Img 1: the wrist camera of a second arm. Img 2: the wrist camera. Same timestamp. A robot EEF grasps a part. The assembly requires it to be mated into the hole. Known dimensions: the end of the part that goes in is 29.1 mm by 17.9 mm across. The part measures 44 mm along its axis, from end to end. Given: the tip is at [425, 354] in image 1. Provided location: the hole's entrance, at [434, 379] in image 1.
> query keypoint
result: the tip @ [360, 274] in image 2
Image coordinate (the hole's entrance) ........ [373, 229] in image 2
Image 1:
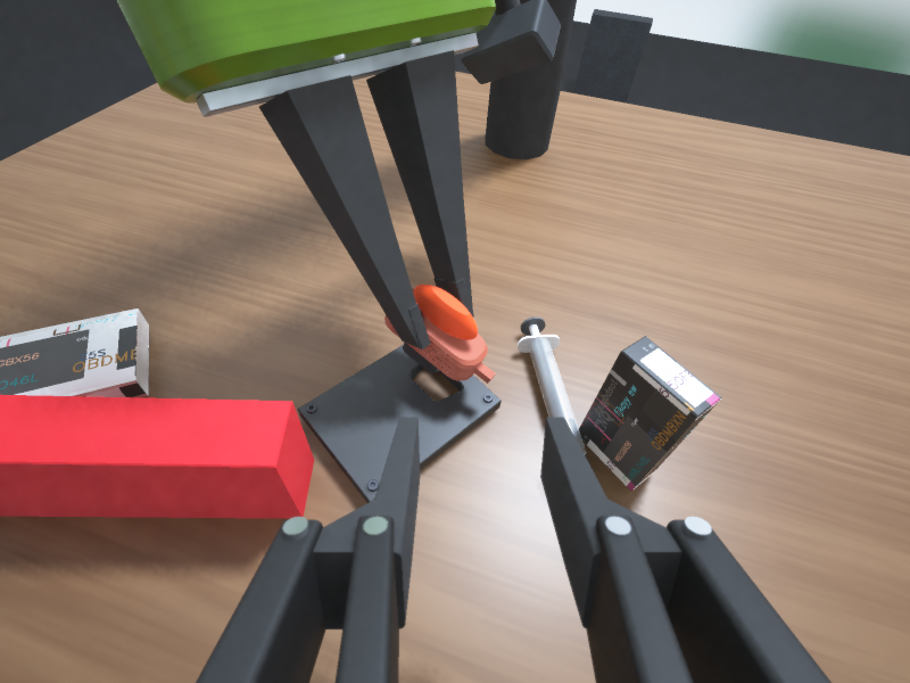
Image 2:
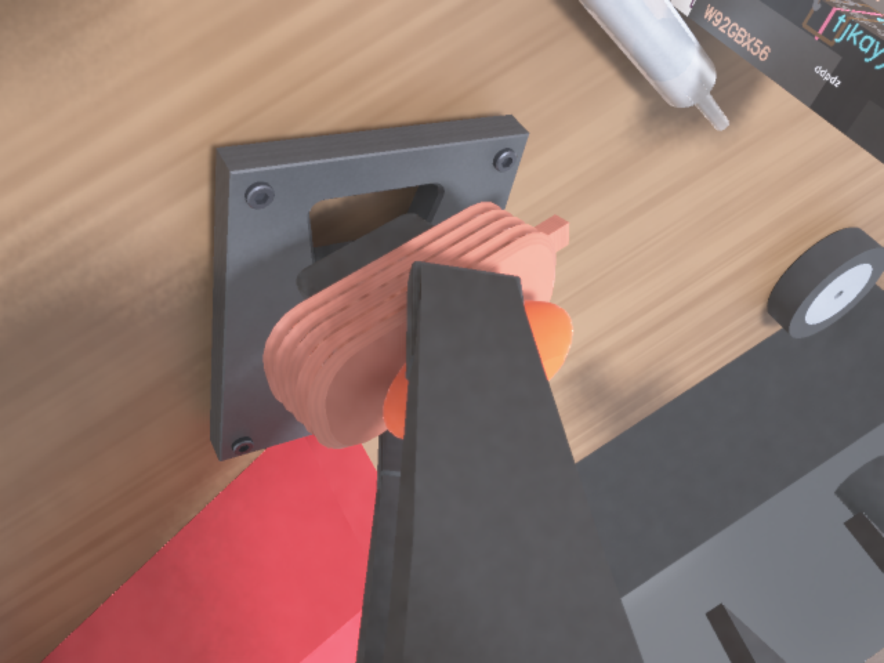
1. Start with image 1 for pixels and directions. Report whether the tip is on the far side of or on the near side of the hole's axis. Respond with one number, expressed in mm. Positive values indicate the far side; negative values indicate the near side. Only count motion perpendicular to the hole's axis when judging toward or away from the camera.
7.5
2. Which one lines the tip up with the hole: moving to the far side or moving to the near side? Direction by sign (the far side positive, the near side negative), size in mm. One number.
-7.5
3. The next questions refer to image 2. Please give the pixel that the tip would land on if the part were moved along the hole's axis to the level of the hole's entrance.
[334, 233]
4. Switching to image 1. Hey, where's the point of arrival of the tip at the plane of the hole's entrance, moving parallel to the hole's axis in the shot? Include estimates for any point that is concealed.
[425, 368]
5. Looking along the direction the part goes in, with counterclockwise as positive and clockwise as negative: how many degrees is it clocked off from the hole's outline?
13°
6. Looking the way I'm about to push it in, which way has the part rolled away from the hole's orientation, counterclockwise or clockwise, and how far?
Counterclockwise, 13°.
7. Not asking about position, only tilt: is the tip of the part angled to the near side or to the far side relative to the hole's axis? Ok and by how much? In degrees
0 degrees
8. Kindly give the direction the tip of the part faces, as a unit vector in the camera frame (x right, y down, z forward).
[-0.32, 0.62, 0.72]
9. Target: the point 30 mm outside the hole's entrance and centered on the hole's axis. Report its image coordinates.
[436, 345]
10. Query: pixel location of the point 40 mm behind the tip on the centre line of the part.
[447, 306]
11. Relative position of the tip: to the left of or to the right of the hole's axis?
Left
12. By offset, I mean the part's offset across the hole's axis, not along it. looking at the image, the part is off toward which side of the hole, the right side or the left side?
the left side
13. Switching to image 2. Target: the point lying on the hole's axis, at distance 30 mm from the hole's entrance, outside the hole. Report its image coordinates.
[440, 325]
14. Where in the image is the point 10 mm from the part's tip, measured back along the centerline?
[391, 298]
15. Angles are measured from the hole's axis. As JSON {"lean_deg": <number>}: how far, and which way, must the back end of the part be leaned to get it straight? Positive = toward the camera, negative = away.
{"lean_deg": -4}
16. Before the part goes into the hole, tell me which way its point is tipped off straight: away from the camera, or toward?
Away
